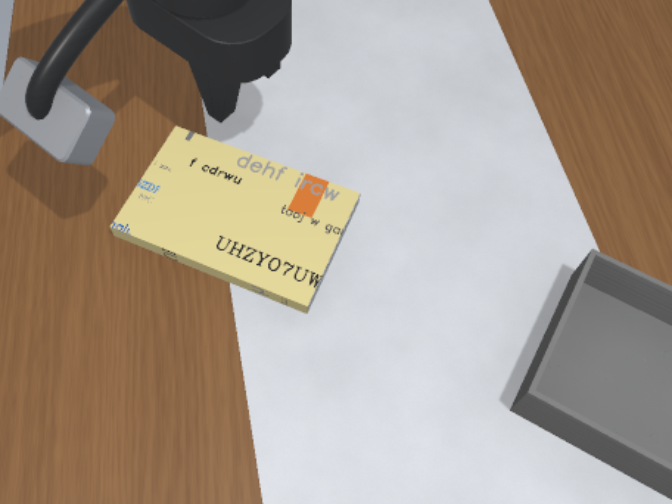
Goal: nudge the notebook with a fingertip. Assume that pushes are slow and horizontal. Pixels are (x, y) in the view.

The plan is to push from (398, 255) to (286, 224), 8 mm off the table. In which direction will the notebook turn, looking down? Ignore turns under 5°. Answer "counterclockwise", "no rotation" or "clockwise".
no rotation
